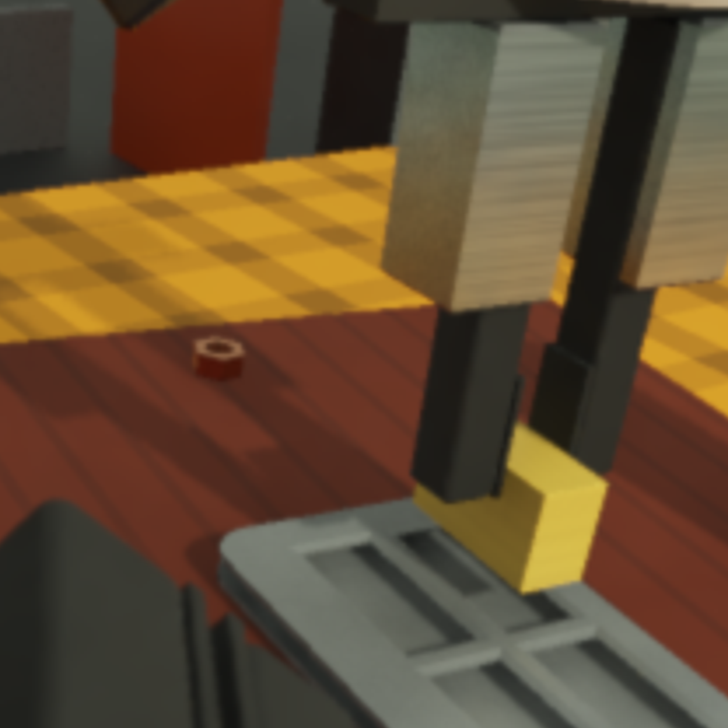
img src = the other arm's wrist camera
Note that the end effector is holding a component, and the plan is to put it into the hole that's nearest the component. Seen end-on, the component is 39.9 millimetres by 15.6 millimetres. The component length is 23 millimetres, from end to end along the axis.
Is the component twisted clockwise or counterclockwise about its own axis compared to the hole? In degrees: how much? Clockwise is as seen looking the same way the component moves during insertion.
0 deg
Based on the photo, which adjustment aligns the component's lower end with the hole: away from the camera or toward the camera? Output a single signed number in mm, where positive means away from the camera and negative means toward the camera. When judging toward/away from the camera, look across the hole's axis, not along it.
0.5
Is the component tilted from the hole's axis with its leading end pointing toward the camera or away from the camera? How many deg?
0 deg
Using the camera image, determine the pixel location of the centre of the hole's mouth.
(482, 571)
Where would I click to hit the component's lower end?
(493, 540)
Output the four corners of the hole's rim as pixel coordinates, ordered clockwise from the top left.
(395, 531), (460, 519), (574, 613), (506, 629)
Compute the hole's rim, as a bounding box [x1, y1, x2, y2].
[395, 519, 574, 629]
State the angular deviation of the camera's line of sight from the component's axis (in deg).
62
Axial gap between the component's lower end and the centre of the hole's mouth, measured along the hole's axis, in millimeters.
8.3 mm
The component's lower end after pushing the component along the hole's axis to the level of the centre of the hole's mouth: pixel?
(485, 573)
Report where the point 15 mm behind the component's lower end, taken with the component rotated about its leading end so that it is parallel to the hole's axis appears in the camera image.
(508, 478)
